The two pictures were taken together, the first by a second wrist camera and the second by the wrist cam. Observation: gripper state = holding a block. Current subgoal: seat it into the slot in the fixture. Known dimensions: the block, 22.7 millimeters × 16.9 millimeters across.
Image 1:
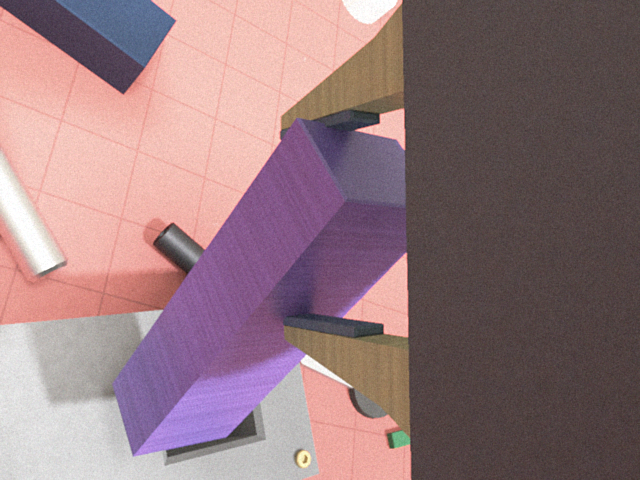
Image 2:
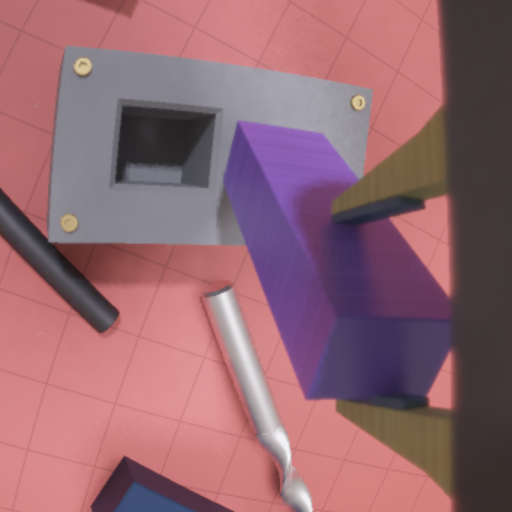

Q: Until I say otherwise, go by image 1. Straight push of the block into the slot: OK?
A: No. Swing the block's rear end 24° toward the bottom of the picture and 5° nearer to the camera, pivoting on its tip. Shift the block 2.26 cm further from the camera. Then push it straight in.
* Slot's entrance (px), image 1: (211, 404)
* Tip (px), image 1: (169, 412)
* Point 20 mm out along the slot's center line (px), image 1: (248, 398)
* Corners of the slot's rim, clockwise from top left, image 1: (158, 372), (247, 358), (260, 434), (169, 457)
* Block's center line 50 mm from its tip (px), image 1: (282, 276)
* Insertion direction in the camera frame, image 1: [-0.60, 0.28, 0.75]
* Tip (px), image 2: (272, 156)
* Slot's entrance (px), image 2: (167, 147)
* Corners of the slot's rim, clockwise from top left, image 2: (123, 104), (217, 113), (210, 188), (115, 183)
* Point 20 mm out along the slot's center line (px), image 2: (184, 146)
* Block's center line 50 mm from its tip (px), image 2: (331, 261)
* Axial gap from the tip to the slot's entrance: 2.36 cm
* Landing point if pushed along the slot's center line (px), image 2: (242, 155)
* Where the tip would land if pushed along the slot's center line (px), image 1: (130, 418)
